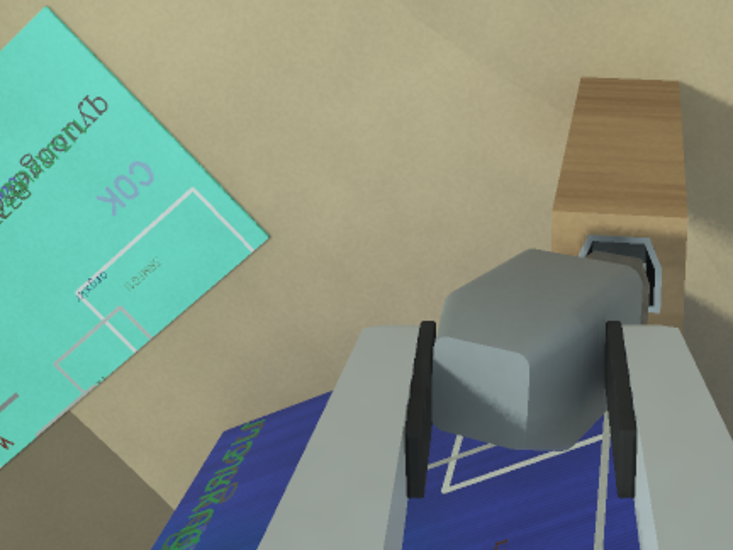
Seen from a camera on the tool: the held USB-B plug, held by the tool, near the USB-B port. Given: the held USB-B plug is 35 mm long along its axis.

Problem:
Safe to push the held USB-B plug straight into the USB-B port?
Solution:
No. Swing the held USB-B plug's back end 19 degrees right and 10 degrees farther from the camera, pivoting on its tip. Then slide it straight in.
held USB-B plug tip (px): [616, 285]
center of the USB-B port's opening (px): [617, 273]
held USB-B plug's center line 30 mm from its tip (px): [503, 373]
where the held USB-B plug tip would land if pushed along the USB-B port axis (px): [617, 271]
